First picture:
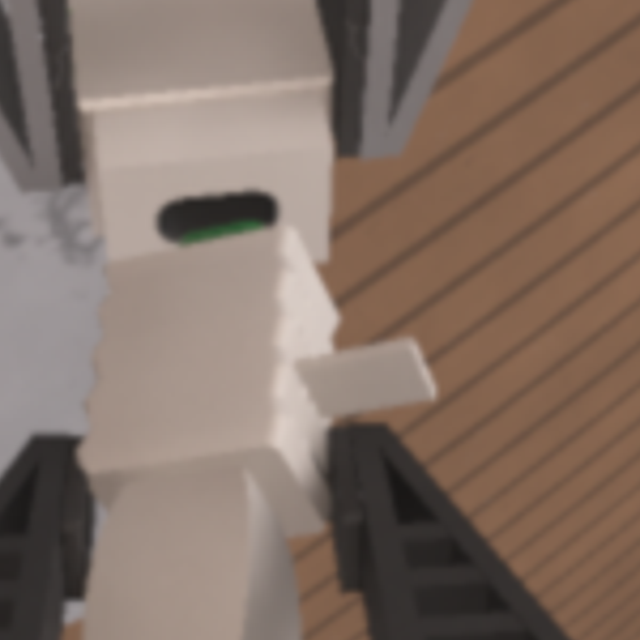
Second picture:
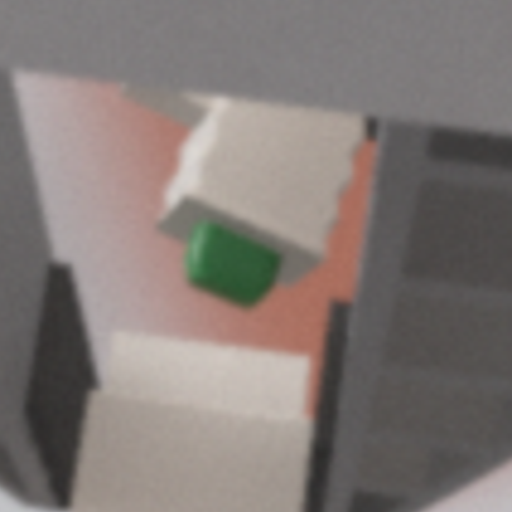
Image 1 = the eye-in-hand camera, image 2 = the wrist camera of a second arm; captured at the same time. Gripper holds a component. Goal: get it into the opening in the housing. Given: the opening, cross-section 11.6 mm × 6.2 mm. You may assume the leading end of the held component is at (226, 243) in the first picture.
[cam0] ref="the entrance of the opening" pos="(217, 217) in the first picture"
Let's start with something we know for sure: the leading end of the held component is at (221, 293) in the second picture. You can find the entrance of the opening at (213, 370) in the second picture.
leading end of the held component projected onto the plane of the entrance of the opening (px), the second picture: (212, 355)
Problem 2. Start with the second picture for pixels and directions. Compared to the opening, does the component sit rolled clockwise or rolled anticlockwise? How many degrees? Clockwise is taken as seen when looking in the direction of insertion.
anticlockwise, 19°
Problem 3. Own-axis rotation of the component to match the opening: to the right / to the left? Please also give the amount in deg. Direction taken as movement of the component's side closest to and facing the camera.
left, 19°
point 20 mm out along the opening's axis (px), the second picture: (236, 216)
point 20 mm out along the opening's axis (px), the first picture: (242, 376)
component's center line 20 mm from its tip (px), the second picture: (272, 142)
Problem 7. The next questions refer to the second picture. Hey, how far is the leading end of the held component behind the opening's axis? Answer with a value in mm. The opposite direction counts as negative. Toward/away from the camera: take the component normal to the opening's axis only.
-5.1
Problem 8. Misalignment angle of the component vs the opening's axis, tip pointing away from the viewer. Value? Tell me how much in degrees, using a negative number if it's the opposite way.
2
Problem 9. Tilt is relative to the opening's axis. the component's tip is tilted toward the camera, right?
no
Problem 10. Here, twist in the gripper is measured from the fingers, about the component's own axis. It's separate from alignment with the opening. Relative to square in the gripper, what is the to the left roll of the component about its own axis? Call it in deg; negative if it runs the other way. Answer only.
-20
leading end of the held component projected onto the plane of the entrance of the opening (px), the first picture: (217, 183)
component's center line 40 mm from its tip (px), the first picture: (196, 611)
